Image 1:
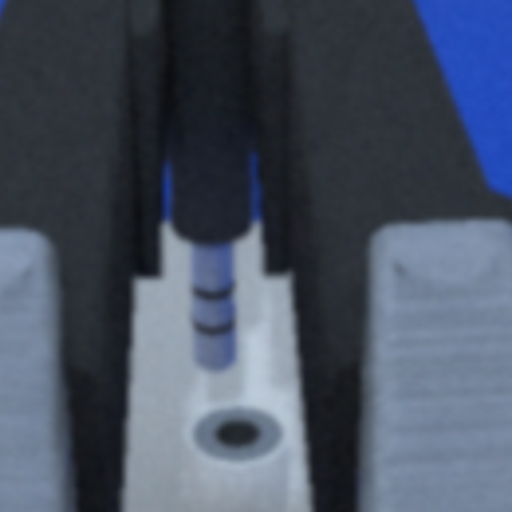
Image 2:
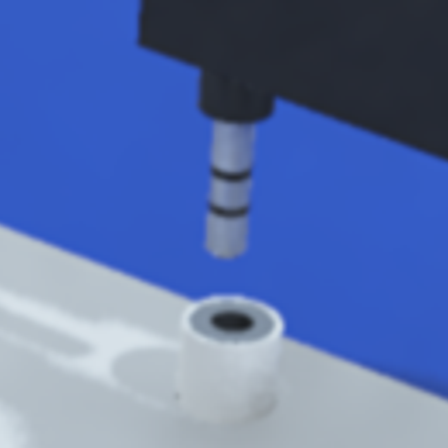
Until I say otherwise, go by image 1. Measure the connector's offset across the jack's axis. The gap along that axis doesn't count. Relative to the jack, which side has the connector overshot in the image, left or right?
Left

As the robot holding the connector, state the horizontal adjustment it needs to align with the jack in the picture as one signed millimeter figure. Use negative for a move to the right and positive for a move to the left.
-1.8 mm
